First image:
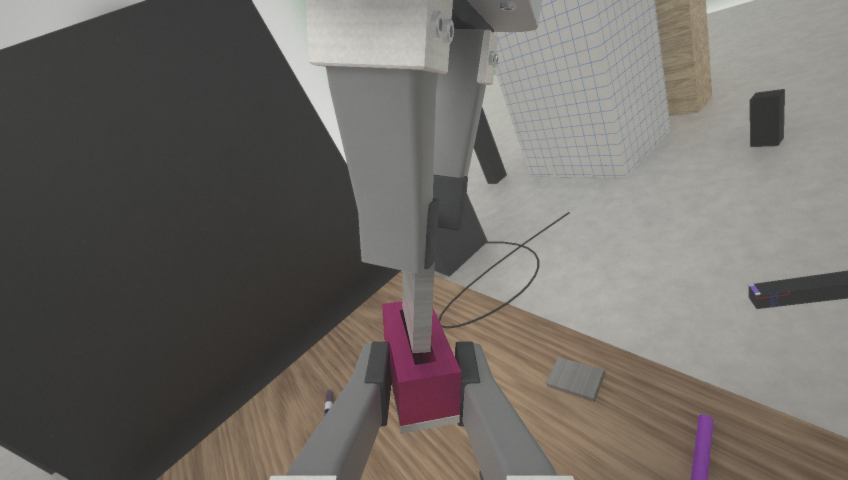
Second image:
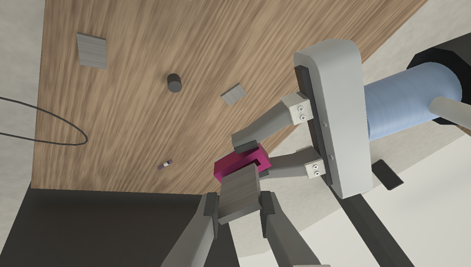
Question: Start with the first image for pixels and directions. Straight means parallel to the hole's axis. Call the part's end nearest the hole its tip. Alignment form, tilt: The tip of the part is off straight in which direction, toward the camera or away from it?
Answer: The tip is off straight by 3° toward the camera.

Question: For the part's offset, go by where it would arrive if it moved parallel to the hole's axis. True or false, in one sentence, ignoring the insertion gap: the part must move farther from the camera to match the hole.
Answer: False, it must not move farther from the camera.

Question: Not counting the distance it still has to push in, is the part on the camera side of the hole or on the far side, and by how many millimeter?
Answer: On the far side, 3 mm.

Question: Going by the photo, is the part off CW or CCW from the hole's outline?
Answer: It's off 3° CW.

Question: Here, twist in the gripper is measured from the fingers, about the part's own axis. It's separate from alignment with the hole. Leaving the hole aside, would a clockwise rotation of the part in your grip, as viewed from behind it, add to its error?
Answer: No

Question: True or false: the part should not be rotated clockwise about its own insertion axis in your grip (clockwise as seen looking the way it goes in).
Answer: False

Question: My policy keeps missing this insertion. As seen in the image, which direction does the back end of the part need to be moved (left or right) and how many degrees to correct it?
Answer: Left, 3 degrees

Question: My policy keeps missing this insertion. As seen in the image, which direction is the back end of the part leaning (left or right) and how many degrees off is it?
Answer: Right, 3 degrees
